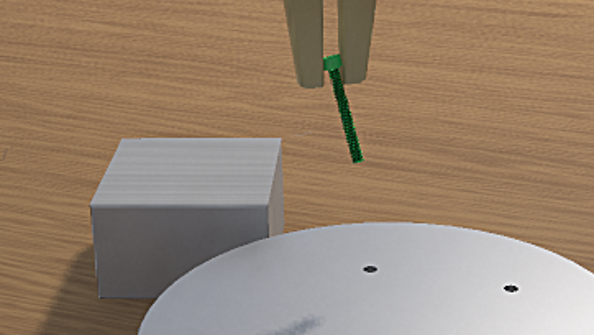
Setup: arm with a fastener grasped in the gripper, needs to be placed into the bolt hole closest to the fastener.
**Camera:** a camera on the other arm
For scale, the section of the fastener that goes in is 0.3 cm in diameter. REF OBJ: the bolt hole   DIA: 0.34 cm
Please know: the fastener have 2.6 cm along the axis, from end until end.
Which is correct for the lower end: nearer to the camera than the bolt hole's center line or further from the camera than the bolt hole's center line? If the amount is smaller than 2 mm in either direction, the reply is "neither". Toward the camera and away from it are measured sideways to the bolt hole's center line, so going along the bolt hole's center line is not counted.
neither
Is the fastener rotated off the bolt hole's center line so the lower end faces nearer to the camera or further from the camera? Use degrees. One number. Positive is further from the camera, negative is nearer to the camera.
-13
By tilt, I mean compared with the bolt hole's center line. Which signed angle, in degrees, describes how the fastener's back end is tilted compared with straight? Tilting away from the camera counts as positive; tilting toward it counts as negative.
+13°
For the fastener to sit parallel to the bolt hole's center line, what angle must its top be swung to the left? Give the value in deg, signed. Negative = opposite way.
-14
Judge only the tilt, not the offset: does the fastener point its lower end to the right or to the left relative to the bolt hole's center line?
Right
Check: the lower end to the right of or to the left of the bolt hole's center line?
Left
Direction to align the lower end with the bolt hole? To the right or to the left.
Right
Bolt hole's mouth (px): (370, 269)
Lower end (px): (358, 161)
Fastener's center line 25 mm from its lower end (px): (330, 58)
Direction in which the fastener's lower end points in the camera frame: [0.26, 0.95, 0.15]
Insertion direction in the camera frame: [0.02, 0.93, 0.38]
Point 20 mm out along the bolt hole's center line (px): (369, 193)
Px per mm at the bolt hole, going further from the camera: 1.9
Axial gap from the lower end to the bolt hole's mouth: 28.5 mm
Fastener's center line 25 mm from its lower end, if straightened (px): (357, 60)
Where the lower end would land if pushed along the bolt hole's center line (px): (359, 270)
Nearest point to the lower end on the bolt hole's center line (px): (369, 160)
